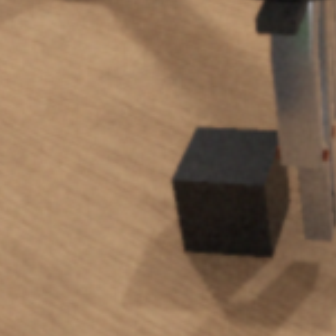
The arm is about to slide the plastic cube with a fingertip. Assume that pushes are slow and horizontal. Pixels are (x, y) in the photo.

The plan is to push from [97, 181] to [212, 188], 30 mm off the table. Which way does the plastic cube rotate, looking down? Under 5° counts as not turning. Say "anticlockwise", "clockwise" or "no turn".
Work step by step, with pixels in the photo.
In the photo, it goes mostly right.
The center of mass is at [234, 191]. Projected to the push's height, it's at [231, 169].
The push's line passes below the center of mass.
Pushing right, below the center of mass, turns it counterclockwise.
Answer: anticlockwise
